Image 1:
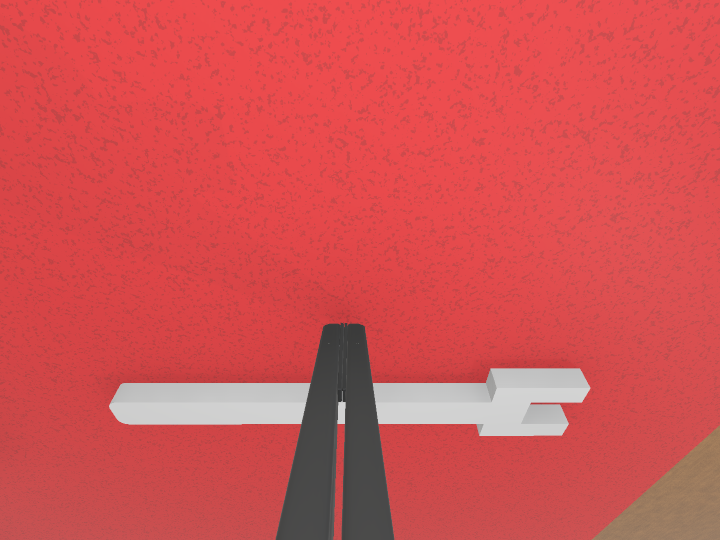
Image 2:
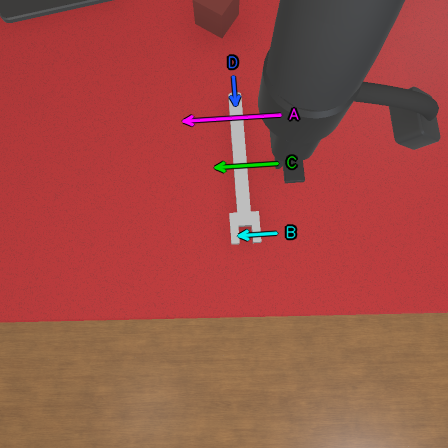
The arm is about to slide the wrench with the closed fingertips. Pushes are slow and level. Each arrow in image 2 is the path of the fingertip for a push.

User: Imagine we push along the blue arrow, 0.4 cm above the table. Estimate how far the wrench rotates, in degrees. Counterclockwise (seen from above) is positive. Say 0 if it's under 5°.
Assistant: 0

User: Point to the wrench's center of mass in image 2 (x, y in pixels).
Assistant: (240, 172)
